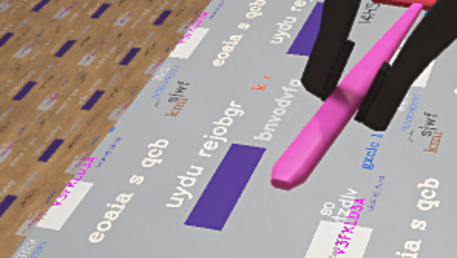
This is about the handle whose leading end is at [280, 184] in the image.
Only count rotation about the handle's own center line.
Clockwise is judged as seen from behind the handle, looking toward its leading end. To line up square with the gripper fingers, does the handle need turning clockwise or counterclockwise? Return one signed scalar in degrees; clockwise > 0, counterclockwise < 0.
-25.1

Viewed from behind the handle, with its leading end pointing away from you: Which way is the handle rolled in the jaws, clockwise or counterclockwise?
clockwise

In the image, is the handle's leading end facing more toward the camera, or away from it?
toward

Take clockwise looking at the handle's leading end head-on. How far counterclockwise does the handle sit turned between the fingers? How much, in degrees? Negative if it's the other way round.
25.1

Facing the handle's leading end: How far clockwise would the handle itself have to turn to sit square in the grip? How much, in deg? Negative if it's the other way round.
25.1
